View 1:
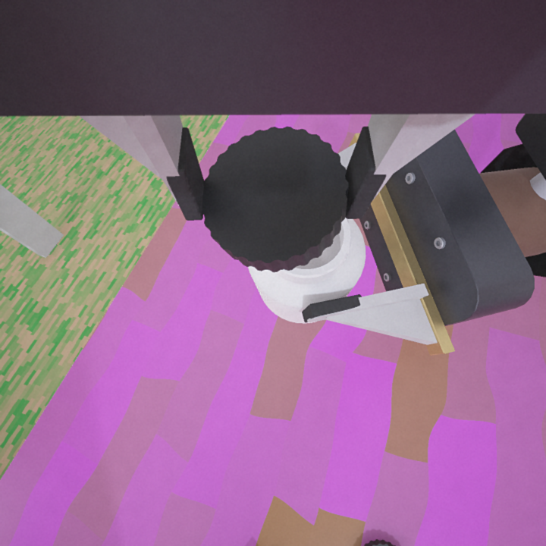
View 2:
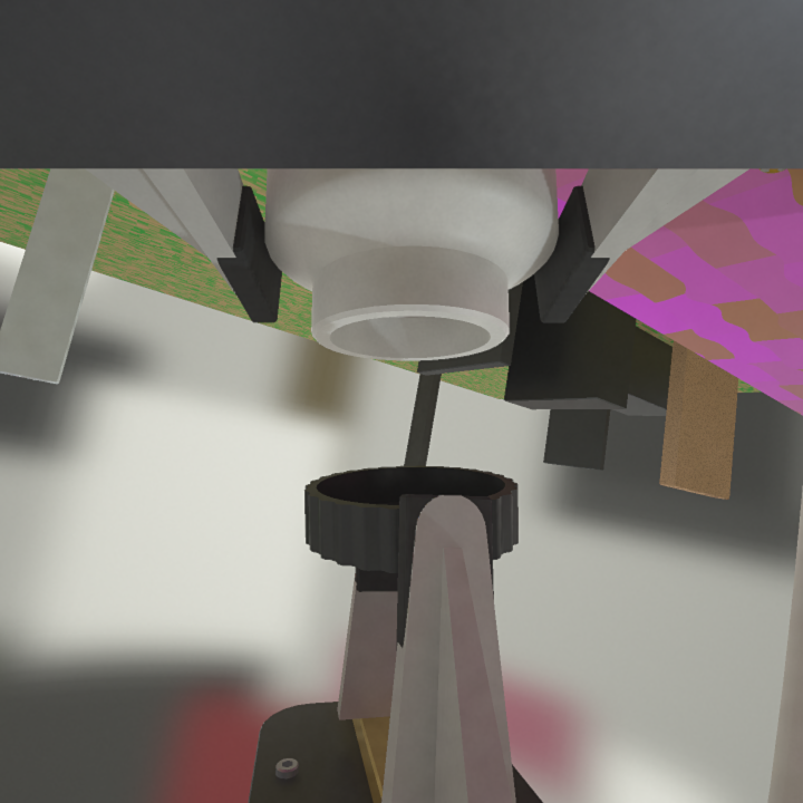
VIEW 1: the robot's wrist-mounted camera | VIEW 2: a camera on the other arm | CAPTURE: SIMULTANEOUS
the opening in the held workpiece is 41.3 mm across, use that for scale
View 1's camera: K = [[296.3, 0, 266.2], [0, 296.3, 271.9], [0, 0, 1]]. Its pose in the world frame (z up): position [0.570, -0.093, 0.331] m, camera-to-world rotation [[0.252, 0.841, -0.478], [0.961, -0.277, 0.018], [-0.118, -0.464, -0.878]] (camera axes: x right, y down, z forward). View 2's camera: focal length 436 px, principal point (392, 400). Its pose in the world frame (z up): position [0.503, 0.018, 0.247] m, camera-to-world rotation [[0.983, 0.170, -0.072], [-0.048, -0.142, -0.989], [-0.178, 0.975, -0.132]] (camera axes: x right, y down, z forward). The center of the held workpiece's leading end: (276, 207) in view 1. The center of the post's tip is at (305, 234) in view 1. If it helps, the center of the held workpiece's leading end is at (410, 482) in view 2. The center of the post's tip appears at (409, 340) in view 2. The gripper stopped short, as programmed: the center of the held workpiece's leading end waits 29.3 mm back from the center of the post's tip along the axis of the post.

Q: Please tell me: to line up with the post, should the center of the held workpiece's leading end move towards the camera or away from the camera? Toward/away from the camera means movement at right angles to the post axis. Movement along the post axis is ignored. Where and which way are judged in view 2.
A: towards
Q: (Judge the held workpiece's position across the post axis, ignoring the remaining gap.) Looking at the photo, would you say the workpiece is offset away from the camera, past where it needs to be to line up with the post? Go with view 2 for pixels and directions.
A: Yes
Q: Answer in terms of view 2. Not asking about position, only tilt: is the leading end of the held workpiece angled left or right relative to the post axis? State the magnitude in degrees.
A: 1 deg left
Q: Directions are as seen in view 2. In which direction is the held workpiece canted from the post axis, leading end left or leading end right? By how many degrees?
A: 1 deg left
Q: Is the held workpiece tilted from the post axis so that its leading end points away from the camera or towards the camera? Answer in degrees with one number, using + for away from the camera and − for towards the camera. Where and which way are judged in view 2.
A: -8
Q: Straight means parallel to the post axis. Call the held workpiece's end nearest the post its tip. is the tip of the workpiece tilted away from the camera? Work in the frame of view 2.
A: no
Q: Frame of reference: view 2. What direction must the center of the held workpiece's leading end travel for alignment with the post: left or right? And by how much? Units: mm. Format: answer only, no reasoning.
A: 0 mm
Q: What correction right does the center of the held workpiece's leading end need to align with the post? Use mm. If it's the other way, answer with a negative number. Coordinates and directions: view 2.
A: 0
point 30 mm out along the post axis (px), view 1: (308, 196)
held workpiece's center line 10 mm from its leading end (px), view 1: (271, 192)
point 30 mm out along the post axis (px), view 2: (409, 489)
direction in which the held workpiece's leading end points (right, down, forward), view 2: [-0.02, -1.00, -0.01]
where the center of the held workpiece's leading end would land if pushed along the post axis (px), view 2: (410, 353)
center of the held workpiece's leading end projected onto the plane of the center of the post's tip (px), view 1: (280, 241)
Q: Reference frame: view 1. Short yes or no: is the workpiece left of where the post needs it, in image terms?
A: Yes
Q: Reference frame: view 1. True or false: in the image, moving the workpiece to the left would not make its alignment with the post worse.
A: False
